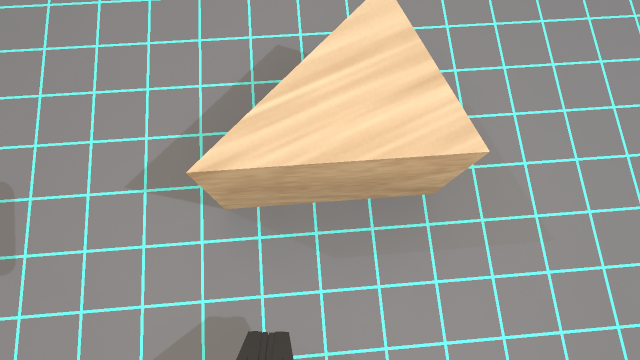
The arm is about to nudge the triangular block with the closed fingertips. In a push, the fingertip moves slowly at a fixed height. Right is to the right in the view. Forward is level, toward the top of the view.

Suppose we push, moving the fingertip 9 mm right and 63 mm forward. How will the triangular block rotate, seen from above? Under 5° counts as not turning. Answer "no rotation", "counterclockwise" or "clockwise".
clockwise

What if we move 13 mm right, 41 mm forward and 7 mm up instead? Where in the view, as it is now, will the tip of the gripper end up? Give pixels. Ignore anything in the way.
(317, 188)

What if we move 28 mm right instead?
(376, 343)
